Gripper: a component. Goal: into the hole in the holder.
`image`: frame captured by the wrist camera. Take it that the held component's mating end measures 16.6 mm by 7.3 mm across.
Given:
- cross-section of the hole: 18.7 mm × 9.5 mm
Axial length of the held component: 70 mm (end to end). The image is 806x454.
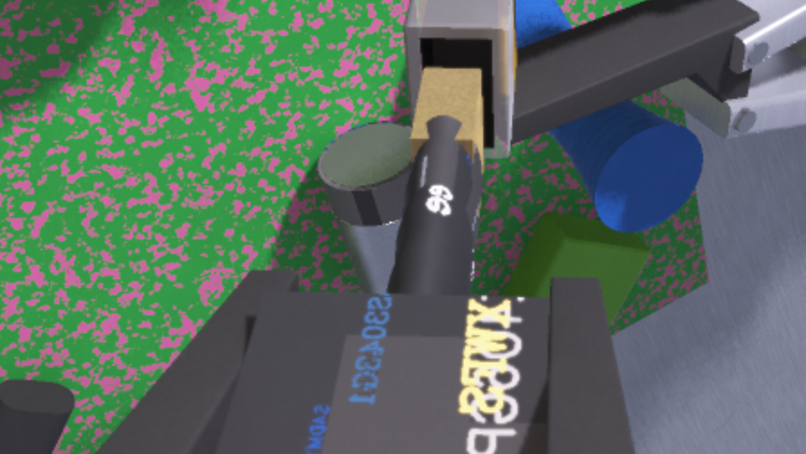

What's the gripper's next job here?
It's lined up and straight, so push it straight in.
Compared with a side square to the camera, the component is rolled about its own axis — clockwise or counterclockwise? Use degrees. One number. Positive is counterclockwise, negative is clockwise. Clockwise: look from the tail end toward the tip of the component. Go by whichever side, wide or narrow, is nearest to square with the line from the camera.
+8.5
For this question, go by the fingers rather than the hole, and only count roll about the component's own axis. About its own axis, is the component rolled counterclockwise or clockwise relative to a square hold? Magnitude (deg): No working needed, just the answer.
0.0 deg
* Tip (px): (455, 116)
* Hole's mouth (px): (458, 95)
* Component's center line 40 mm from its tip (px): (421, 354)
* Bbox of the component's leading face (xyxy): [425, 67, 483, 161]
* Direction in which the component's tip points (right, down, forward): [0.02, -0.60, 0.80]
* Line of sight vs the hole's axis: 37.6 deg
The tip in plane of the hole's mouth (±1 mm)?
No
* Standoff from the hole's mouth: 4.6 mm
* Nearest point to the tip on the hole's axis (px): (455, 116)
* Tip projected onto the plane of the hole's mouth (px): (458, 95)
